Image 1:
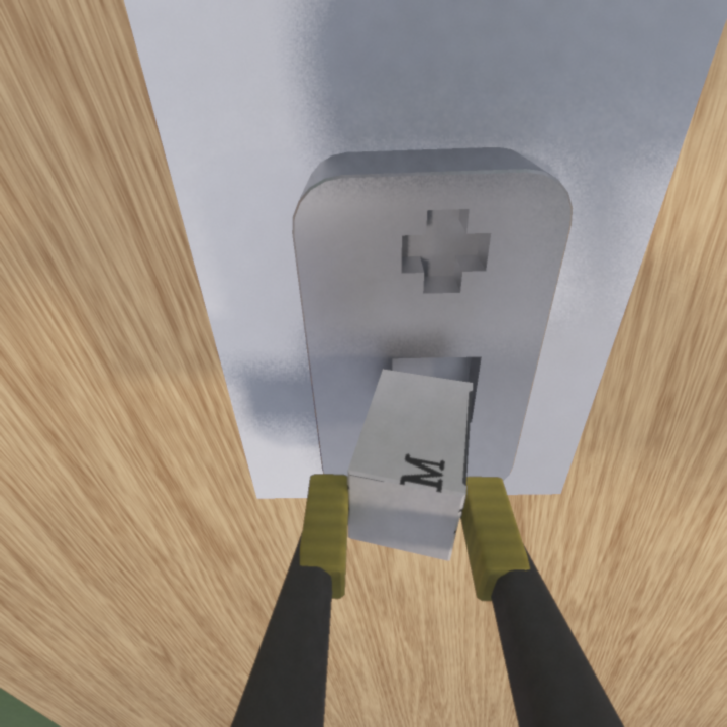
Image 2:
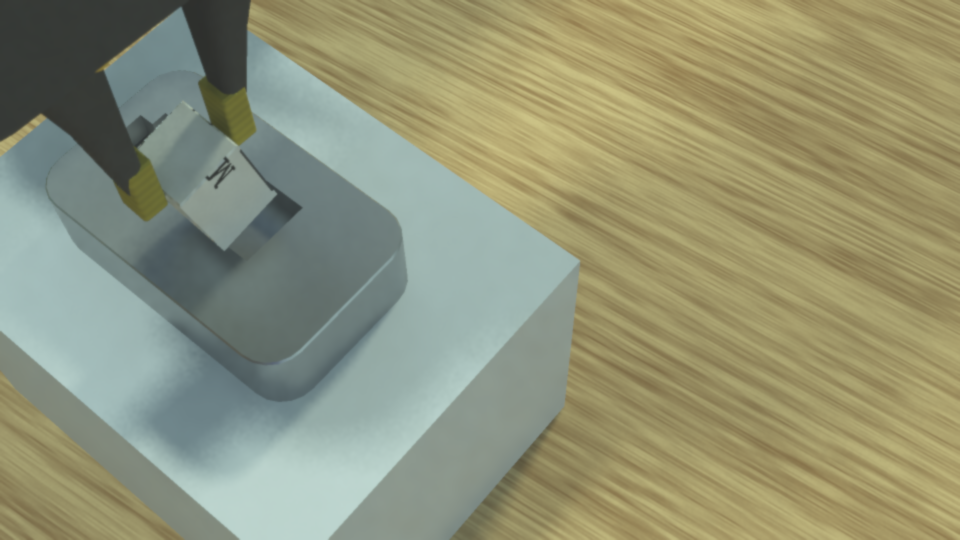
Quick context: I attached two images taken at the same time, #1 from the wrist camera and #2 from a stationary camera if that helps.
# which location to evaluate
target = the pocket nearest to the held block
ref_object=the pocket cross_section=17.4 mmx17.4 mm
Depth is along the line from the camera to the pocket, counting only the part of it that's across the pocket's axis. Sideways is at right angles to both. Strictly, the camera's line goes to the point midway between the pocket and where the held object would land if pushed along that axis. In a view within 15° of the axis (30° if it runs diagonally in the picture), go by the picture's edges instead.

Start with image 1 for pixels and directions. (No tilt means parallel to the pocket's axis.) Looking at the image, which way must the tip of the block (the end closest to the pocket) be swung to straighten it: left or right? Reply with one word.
left
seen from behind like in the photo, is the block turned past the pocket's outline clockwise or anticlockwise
clockwise
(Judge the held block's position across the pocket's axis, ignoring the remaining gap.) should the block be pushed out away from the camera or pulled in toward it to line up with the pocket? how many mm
pushed out away from the camera, 2 mm
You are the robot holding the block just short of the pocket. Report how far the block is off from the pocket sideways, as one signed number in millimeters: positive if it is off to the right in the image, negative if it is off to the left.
-3 mm
